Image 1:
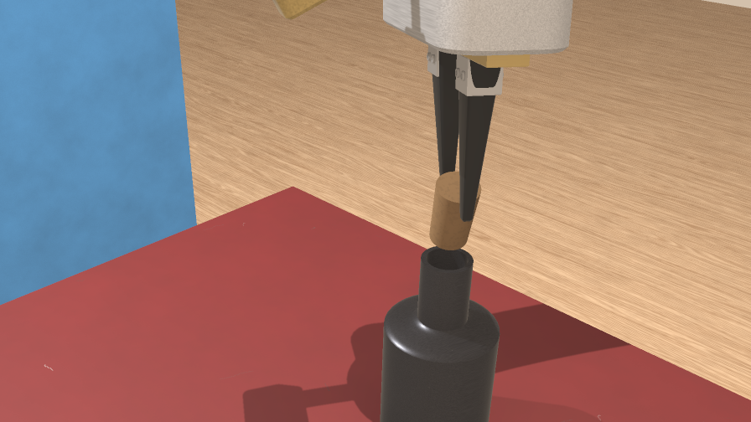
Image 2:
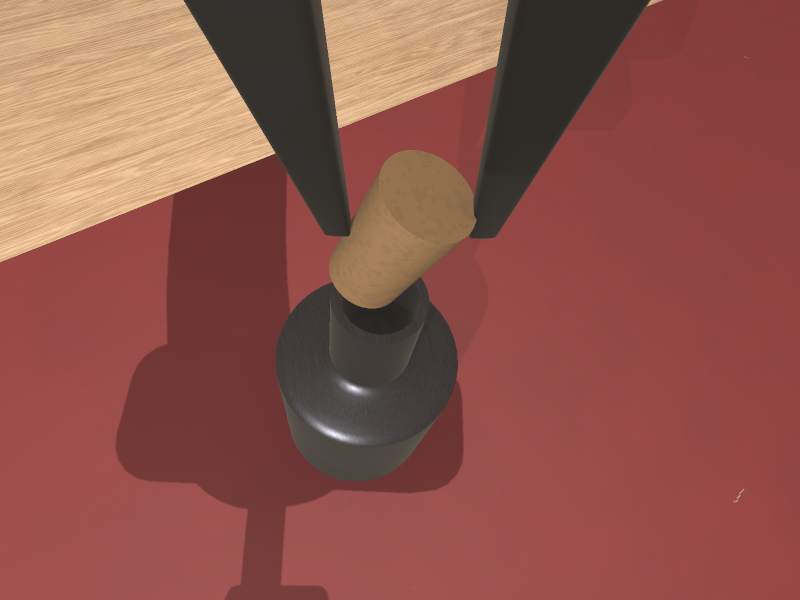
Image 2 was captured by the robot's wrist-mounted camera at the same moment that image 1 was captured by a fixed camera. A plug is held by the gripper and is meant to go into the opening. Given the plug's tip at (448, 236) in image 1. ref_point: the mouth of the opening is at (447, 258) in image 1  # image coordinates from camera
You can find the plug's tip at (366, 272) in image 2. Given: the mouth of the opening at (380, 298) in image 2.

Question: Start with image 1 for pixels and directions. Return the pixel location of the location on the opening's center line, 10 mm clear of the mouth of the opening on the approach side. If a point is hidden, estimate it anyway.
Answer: (448, 243)

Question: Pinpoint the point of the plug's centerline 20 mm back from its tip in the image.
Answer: (453, 210)

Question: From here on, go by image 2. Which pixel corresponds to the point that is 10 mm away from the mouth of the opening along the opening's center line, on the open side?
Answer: (383, 281)

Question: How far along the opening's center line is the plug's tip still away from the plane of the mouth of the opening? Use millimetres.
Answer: 11.4 mm

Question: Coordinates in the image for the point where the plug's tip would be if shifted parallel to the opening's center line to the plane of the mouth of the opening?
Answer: (363, 292)

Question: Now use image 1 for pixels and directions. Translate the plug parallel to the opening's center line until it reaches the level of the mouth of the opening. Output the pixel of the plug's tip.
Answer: (446, 254)

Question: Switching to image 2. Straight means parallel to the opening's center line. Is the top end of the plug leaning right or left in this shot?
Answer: Right.

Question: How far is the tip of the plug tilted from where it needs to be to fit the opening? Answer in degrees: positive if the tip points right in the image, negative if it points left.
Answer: -17°

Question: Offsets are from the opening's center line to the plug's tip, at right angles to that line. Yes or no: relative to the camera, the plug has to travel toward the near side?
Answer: Yes

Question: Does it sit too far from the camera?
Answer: Yes.

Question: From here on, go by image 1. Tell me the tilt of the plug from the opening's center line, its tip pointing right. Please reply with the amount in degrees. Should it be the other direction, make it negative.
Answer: -5

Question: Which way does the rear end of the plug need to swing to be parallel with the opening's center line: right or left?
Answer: Left
